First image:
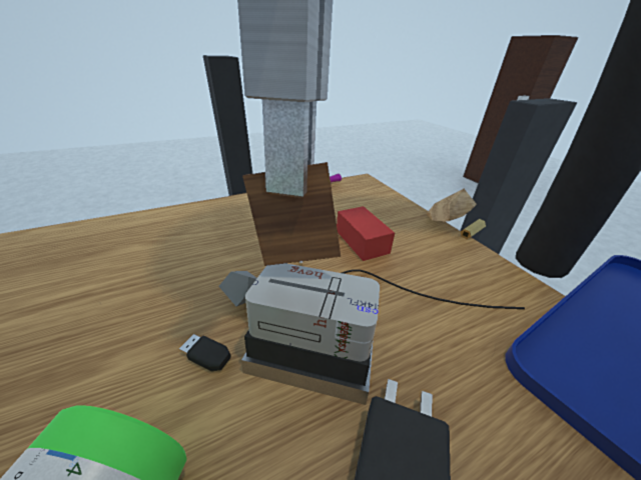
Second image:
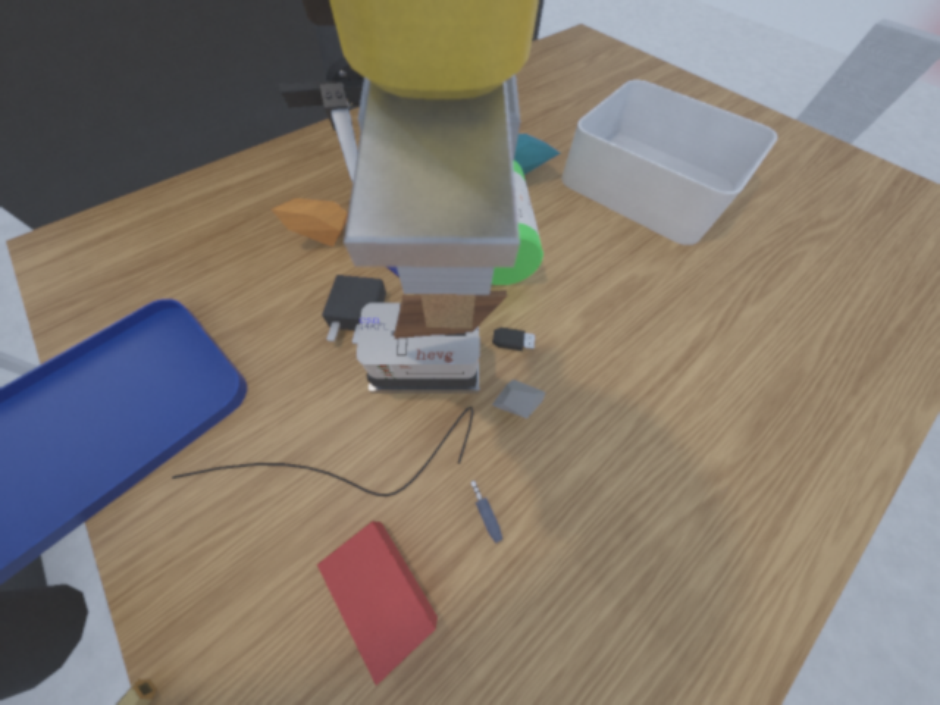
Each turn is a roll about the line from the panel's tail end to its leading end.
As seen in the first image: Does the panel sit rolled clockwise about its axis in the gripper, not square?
No
